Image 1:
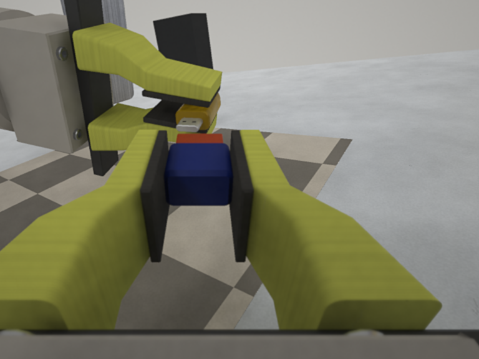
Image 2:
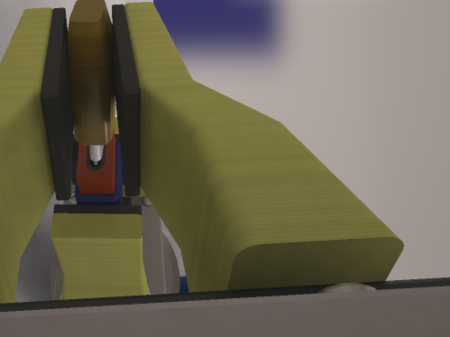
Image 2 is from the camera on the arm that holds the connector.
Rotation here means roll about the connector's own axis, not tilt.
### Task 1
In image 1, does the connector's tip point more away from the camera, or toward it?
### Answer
Toward

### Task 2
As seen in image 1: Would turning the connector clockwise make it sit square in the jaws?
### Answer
Yes

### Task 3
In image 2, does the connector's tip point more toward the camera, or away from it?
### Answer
Away
